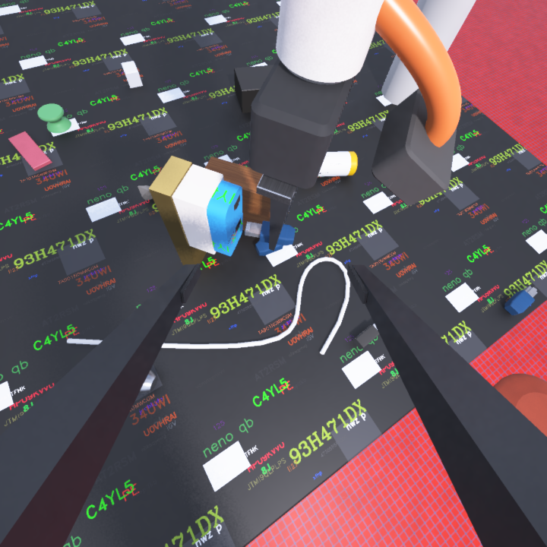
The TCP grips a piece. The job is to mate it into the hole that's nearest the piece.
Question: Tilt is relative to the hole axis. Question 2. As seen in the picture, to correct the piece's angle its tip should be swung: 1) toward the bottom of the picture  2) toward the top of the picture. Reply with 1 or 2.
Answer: 2

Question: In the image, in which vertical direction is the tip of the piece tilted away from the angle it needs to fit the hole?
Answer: Down
